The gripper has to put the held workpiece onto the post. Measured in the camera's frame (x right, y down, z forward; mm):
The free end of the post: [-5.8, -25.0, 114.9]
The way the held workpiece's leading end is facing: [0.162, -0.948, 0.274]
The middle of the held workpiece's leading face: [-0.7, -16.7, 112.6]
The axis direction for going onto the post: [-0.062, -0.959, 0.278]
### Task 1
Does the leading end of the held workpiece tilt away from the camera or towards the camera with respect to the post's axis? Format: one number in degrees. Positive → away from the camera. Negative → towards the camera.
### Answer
0
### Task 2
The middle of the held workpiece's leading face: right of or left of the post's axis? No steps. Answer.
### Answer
right
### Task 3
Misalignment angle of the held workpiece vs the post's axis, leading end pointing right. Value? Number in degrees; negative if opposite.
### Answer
13
